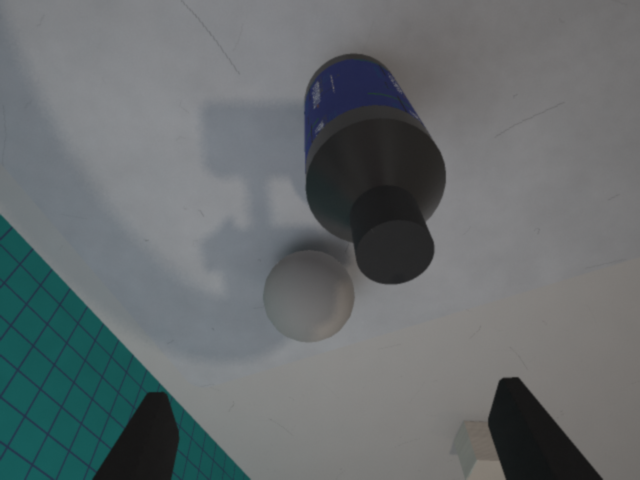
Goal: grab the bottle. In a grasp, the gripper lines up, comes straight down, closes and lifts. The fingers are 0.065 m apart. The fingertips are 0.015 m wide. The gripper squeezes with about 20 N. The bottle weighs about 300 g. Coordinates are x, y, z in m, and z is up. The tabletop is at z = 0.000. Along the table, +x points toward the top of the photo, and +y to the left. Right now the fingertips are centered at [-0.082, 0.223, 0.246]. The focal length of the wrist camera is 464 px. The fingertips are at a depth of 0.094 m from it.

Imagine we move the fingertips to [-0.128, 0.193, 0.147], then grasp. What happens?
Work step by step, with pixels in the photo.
Open fingertips: [313, 279] and [461, 274]
Their height above the table: 0.147 m
Way in: clear.
Between the pads: nothing. They close 0.009 m to the side of it.
Answer: The fingers miss it, and close on air.

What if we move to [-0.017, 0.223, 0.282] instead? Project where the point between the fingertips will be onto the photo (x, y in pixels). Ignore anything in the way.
[384, 232]

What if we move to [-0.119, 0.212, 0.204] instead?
[357, 367]
